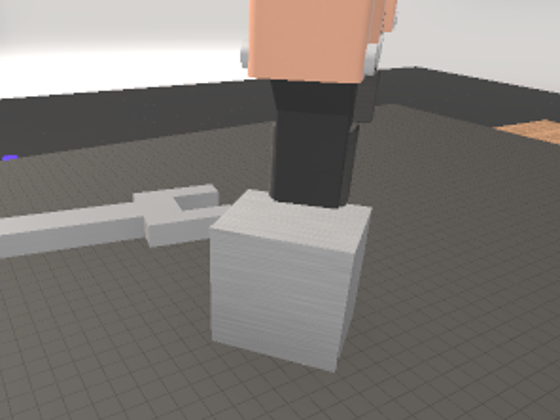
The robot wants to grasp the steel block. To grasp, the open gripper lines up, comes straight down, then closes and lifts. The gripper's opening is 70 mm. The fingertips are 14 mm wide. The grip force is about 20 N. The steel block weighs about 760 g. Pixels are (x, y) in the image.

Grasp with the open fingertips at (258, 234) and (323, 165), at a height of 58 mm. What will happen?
The fingers miss it, and close on air.
